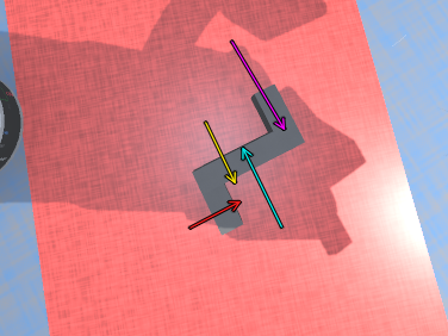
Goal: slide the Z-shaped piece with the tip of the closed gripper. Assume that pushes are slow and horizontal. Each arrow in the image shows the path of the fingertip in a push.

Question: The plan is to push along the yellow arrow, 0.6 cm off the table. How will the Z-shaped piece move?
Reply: It slides, and turns counterclockwise by about 40° (seen from above).
